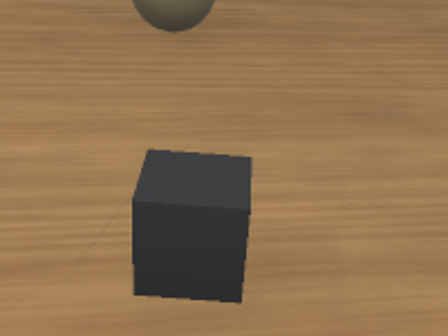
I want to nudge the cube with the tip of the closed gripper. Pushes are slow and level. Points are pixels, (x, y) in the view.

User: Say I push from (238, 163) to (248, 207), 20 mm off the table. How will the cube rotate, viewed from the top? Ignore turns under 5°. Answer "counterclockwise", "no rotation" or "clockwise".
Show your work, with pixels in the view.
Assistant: In the view, it goes mostly down.
The center of mass is at (193, 224). Projected to the push's height, it's at (194, 210).
The push's line passes right of the center of mass.
Pushing down, right of the center of mass, turns it clockwise.
Answer: clockwise
